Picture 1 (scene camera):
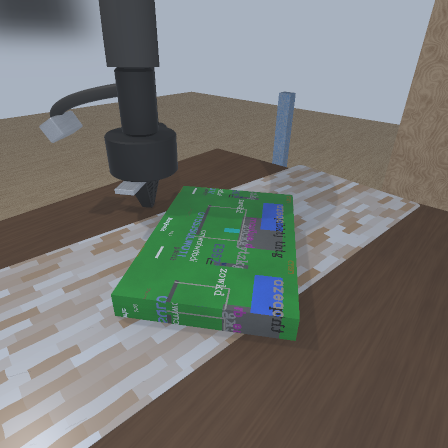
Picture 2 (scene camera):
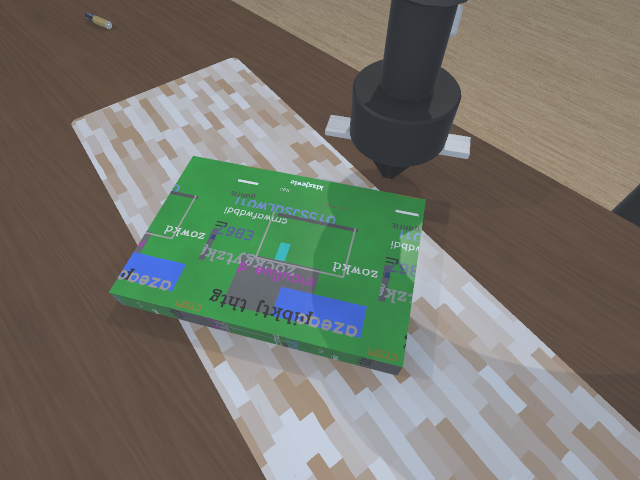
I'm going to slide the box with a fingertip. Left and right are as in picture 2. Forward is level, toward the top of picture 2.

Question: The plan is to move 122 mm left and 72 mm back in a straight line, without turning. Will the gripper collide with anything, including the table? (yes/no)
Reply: yes
